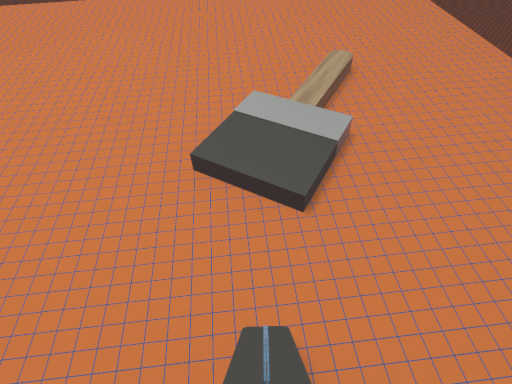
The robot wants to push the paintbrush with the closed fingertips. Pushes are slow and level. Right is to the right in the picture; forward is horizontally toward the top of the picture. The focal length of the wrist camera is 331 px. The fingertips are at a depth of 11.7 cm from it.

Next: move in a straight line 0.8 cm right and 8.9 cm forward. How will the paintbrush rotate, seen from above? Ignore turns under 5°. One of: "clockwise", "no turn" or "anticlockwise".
no turn

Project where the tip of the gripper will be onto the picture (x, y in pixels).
(276, 162)

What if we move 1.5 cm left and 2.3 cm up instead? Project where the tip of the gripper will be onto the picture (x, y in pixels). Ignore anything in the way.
(217, 302)

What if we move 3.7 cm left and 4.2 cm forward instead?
(179, 235)
